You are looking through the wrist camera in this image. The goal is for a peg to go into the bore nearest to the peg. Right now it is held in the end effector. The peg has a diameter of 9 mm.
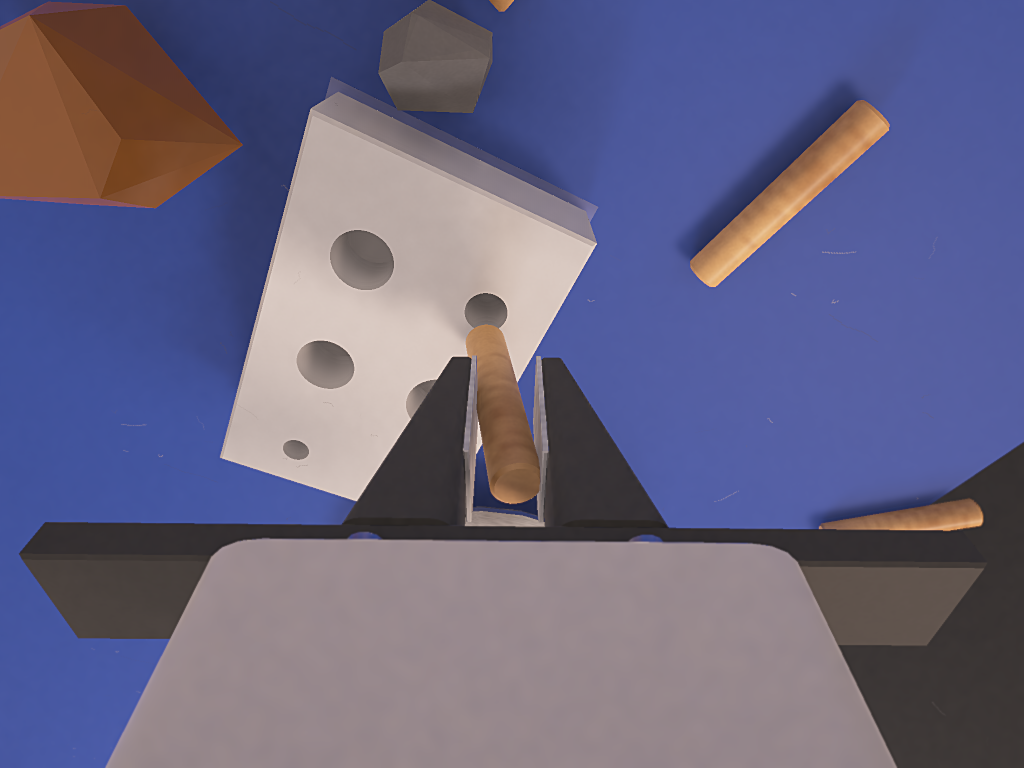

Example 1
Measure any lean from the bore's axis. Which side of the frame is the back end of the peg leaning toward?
Right

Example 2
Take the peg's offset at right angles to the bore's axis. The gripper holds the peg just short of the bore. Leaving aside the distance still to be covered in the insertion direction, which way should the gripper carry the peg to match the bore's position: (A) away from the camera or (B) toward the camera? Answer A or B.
B

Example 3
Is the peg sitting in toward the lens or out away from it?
out
